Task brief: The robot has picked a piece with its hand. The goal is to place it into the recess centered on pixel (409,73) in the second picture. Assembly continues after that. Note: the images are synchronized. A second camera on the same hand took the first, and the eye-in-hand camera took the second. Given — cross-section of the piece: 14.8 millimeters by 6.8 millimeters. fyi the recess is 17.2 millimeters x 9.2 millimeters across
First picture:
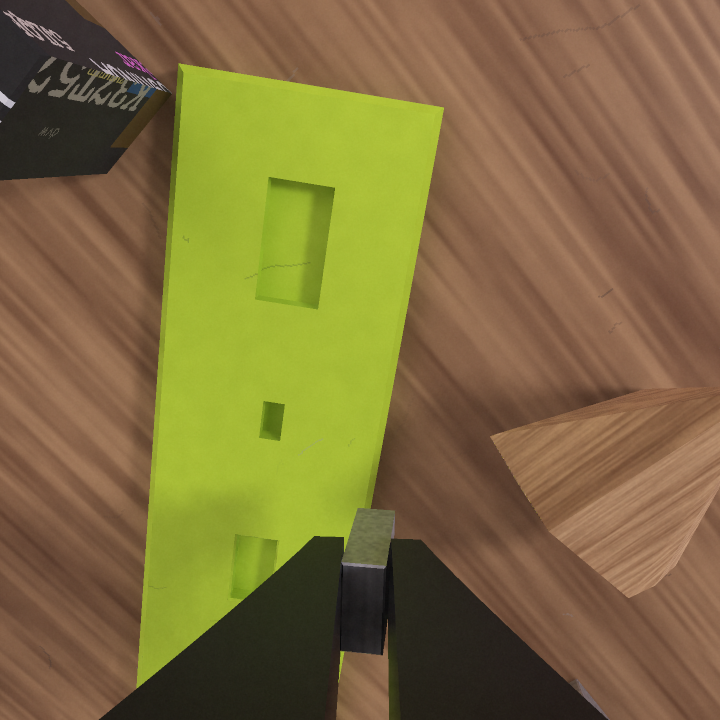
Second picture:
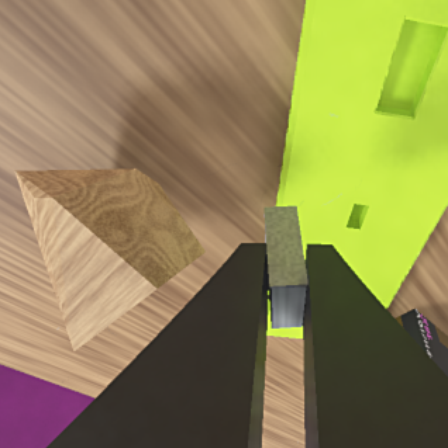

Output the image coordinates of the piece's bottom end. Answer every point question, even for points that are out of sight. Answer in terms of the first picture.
(375, 546)

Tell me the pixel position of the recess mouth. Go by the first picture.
(252, 570)

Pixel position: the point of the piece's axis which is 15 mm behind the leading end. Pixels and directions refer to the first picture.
(366, 589)

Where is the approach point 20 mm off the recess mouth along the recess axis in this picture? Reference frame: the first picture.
(234, 631)

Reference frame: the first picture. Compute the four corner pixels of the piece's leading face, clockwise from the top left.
(357, 507), (395, 509), (392, 585), (355, 582)

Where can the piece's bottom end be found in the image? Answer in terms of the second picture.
(280, 231)

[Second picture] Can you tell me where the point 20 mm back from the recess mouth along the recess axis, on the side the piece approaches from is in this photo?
(433, 110)

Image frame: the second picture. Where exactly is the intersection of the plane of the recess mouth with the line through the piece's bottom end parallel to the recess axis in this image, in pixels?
(282, 173)

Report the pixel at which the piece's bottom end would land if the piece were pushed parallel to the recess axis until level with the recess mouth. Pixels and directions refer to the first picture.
(375, 481)

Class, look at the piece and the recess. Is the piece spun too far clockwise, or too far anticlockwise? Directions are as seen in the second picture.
anticlockwise

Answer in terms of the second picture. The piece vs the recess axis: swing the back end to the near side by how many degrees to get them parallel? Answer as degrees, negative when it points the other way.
8

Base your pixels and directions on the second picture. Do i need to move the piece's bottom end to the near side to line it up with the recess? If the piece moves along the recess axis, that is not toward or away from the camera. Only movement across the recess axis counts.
yes

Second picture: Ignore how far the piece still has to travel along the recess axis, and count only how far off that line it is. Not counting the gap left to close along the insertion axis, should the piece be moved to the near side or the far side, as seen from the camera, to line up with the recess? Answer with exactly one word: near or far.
near

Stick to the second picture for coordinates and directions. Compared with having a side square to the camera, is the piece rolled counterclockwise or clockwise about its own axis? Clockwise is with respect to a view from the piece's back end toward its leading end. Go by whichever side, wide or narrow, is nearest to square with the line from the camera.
clockwise

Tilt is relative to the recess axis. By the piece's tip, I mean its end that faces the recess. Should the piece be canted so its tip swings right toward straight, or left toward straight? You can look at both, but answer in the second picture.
Right

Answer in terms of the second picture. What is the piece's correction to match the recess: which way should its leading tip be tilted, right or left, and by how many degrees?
Right, 3 degrees

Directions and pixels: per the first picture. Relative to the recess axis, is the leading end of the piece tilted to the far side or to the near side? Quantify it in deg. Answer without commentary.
far side, 6°

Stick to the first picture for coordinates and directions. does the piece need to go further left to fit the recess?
yes

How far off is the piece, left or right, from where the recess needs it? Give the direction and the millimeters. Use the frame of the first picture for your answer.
23.6 mm right
